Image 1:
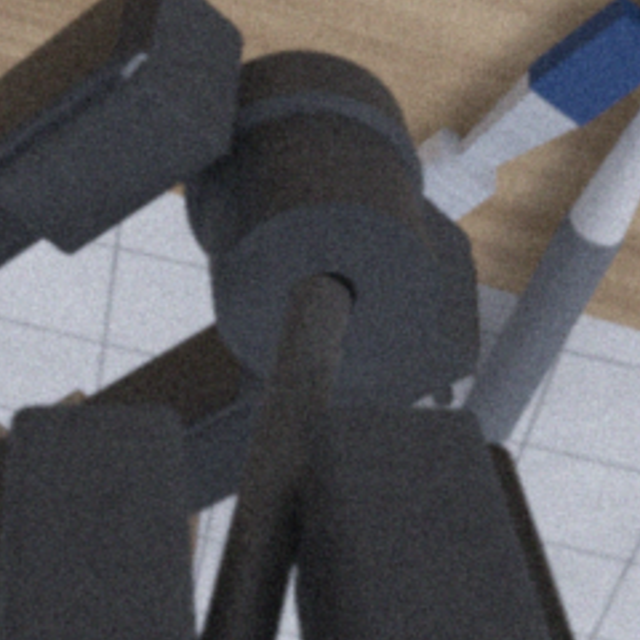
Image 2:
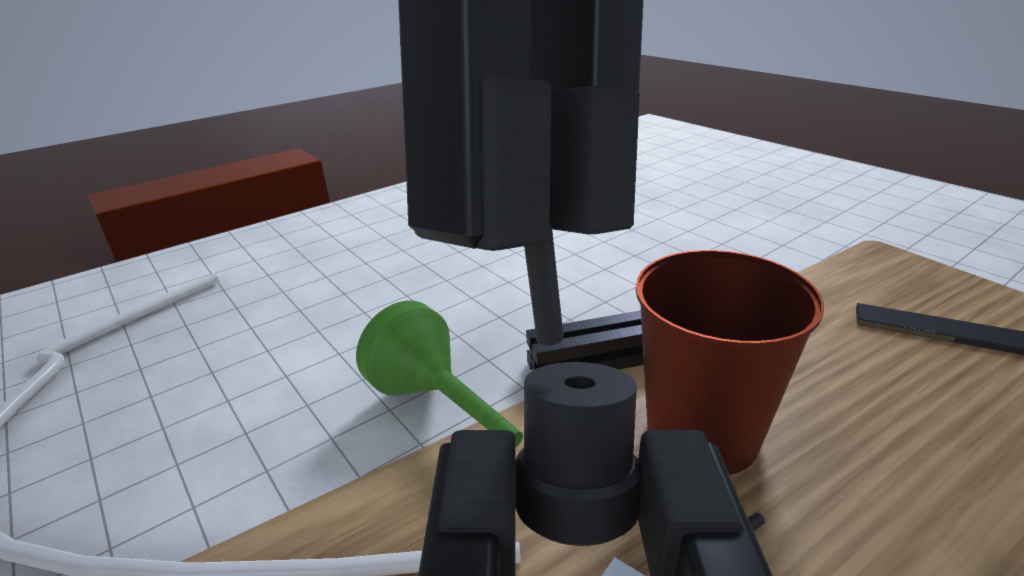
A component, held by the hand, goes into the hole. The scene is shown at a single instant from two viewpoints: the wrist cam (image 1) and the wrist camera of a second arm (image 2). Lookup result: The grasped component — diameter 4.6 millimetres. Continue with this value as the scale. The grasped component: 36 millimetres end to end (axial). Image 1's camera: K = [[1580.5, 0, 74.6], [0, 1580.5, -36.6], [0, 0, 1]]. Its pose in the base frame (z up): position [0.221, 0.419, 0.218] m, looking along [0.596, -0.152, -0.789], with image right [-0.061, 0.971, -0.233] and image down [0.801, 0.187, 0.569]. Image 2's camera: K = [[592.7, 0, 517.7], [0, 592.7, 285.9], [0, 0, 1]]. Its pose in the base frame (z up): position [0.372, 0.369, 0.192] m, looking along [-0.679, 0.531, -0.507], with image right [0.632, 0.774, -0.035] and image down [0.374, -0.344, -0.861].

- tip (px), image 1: (320, 298)
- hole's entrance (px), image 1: (326, 299)
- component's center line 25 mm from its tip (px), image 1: (255, 566)
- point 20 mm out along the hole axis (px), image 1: (365, 475)
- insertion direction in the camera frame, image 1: [0.01, -0.42, 0.91]
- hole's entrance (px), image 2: (579, 382)
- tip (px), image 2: (550, 337)
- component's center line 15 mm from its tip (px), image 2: (540, 258)
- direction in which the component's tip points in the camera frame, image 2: [0.12, 0.86, 0.49]
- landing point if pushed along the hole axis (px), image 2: (549, 376)
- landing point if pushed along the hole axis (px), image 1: (308, 245)
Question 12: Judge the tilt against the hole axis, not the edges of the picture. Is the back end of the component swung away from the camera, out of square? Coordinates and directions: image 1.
Yes
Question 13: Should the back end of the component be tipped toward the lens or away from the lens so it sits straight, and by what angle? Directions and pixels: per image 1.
Toward the lens, 3°
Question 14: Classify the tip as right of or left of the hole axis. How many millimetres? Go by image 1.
left, 0.5 mm
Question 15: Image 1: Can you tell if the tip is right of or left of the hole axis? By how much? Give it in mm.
left, 0.5 mm
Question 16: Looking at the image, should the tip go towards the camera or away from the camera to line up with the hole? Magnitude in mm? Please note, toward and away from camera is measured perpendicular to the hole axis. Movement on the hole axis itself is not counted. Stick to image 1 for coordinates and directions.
away, 5.5 mm
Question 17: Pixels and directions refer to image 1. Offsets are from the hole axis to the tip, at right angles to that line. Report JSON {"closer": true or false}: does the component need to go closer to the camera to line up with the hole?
{"closer": false}
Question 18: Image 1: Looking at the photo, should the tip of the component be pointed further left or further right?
It should be pointed further left.
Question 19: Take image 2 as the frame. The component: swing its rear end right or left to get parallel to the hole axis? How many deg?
right, 6°
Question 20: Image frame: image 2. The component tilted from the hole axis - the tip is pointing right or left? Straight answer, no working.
right
